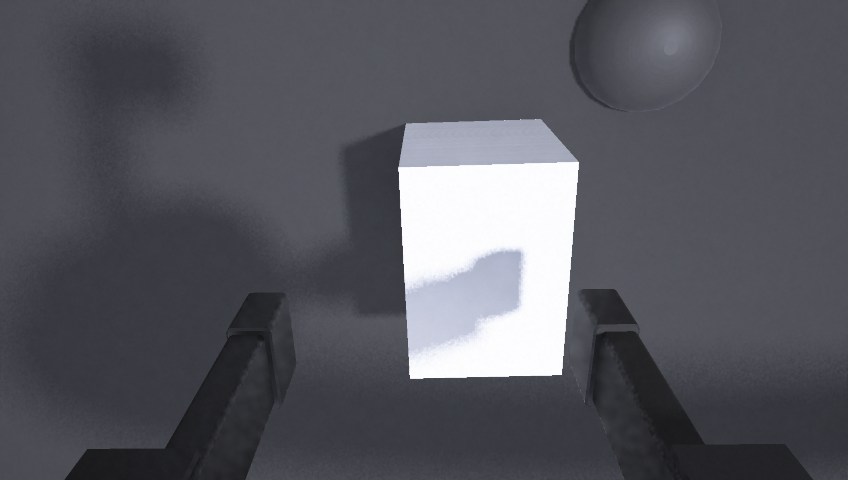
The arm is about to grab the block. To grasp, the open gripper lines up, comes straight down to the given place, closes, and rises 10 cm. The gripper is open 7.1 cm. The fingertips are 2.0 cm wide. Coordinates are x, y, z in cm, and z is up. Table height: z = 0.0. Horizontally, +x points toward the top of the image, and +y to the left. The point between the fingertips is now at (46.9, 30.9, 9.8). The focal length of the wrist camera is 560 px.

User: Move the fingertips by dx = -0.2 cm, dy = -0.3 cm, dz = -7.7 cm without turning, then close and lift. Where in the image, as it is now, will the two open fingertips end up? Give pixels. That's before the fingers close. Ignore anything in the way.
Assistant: (344, 222) and (530, 220)

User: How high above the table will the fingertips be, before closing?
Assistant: 2.1 cm

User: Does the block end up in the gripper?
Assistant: No.

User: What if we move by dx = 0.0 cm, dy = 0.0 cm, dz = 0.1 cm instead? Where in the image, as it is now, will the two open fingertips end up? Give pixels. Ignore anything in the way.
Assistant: (291, 333) and (573, 330)
